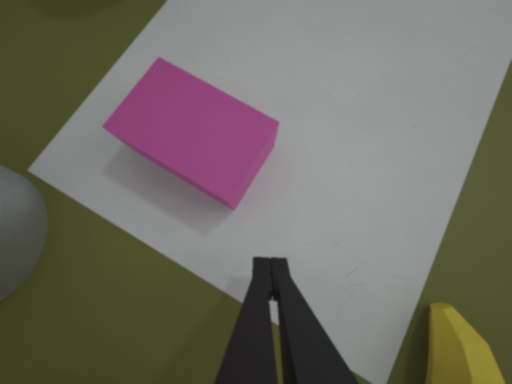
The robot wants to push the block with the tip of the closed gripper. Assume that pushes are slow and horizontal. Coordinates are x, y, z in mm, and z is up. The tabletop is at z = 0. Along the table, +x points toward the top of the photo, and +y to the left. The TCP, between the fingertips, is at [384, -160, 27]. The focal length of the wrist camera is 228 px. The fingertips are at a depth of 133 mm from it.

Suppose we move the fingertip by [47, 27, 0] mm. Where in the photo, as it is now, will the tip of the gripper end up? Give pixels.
[225, 183]

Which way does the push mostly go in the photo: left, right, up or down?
up

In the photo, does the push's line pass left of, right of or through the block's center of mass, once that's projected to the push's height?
Through it

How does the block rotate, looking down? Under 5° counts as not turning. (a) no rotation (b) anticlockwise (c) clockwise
a

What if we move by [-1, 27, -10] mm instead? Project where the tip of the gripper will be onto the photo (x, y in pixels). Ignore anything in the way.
[226, 261]

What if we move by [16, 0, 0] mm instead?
[269, 234]
